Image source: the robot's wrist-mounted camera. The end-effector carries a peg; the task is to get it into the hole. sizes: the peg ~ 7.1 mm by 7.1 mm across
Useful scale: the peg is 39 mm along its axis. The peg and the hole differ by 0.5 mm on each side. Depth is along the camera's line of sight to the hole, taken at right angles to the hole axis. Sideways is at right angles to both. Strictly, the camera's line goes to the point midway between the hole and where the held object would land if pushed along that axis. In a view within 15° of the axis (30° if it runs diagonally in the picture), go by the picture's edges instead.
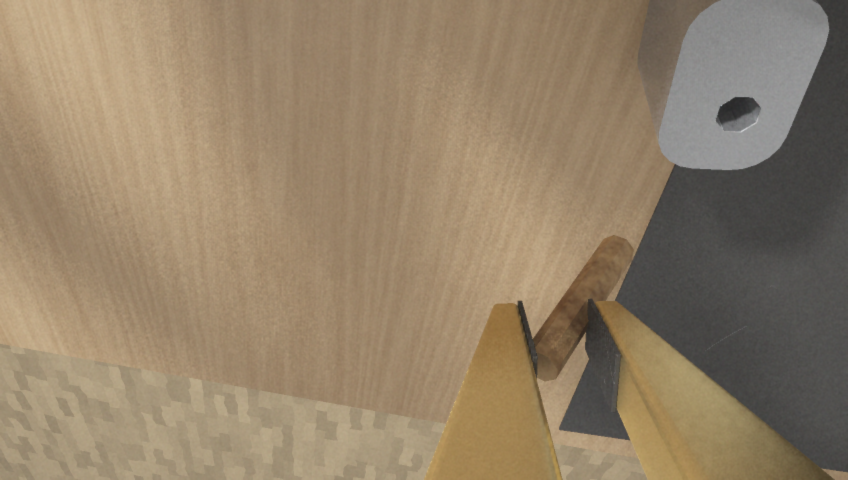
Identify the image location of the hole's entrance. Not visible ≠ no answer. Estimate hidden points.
(738, 114)
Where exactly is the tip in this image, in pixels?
(617, 249)
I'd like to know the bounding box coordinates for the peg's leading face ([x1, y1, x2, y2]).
[602, 235, 633, 262]
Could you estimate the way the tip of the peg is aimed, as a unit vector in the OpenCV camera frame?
[0.56, -0.55, 0.62]
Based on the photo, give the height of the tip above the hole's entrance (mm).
13.3 mm
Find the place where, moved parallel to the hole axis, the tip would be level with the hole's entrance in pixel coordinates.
(611, 211)
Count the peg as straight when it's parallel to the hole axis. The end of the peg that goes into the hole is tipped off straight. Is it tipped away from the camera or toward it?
away
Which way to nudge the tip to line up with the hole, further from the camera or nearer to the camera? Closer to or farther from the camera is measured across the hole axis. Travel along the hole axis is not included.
Nearer
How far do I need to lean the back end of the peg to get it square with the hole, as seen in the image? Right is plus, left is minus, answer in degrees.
24°
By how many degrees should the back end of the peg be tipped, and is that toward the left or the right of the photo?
24°, toward the right.
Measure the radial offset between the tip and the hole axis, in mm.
34.6 mm
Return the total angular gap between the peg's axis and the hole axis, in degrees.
28°
